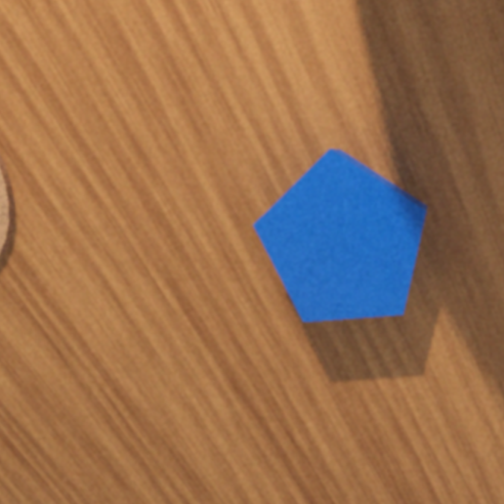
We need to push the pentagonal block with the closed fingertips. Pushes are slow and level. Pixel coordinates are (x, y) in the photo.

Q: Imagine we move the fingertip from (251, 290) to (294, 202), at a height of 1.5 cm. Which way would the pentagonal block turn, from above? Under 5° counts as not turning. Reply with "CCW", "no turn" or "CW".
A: CW
